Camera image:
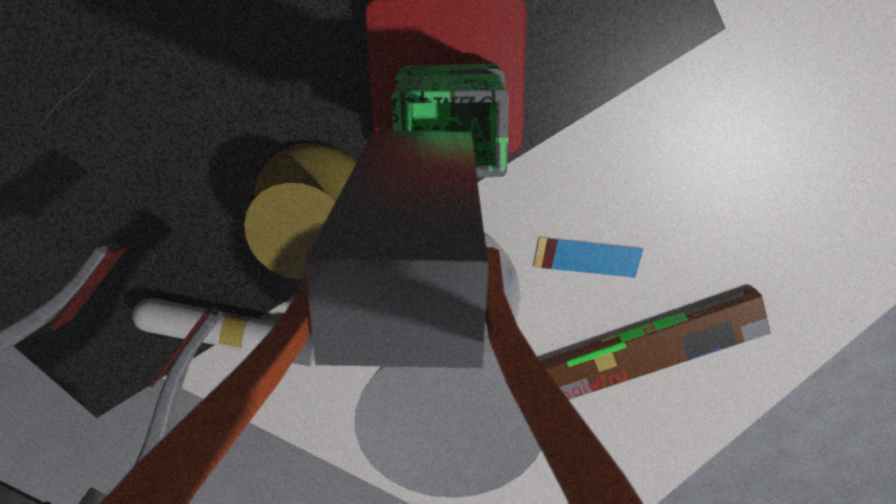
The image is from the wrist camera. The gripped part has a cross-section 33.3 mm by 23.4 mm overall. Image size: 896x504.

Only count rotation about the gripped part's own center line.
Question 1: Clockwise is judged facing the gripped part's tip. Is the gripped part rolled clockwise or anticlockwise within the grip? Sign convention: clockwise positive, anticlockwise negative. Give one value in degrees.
0
